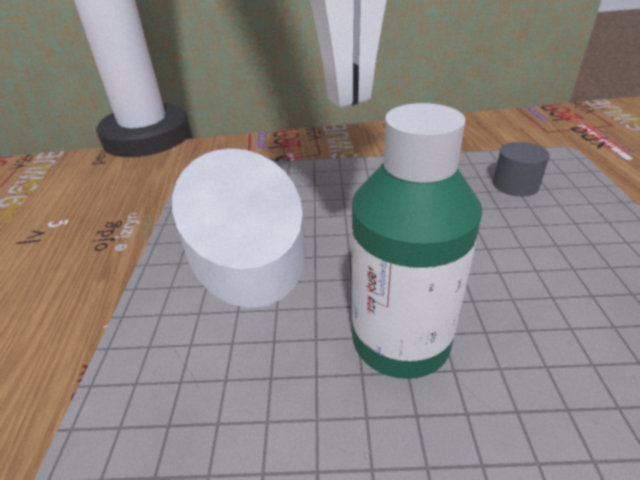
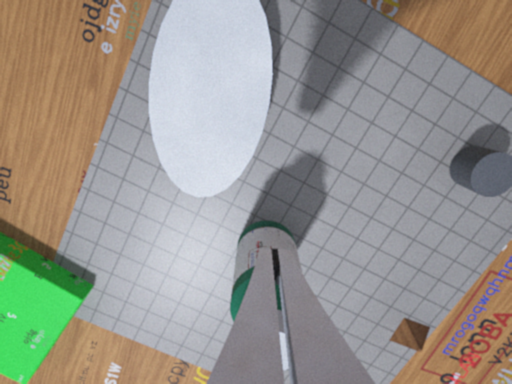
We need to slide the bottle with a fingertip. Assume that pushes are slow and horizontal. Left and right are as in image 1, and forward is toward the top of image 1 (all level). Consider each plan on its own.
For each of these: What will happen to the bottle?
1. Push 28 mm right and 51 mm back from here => It starts to tip over.
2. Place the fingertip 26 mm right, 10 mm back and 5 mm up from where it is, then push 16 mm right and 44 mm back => It starts to tip over.
